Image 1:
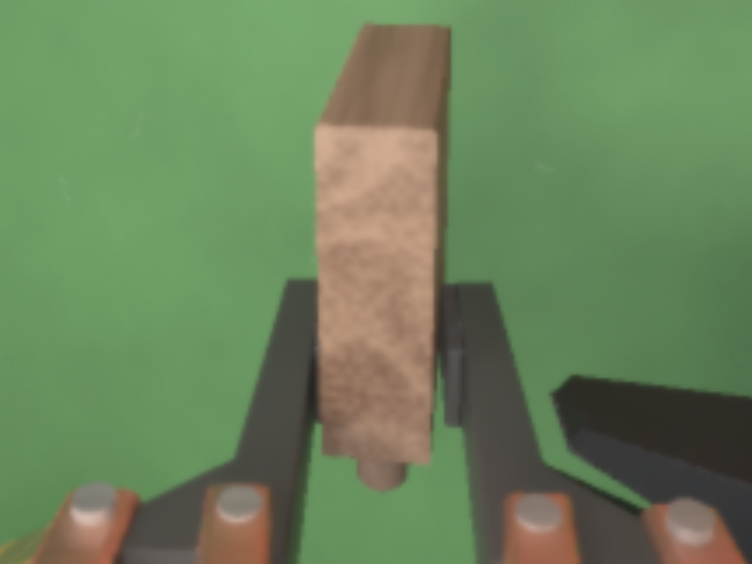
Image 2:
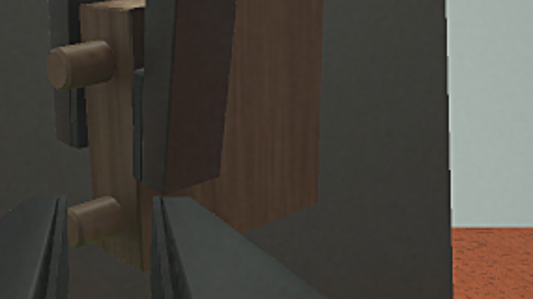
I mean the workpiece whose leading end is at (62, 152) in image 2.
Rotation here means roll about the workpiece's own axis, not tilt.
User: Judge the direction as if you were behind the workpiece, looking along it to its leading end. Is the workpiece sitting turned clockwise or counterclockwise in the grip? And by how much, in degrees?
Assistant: 5° clockwise
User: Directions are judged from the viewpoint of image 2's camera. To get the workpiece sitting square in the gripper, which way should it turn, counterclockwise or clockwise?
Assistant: Clockwise
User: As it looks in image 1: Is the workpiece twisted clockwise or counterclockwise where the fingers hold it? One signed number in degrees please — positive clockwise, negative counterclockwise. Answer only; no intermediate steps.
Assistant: 5
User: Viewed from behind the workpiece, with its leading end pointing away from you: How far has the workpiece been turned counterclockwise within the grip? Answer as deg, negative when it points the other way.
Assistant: -5
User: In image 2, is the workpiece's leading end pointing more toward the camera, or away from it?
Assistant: Toward
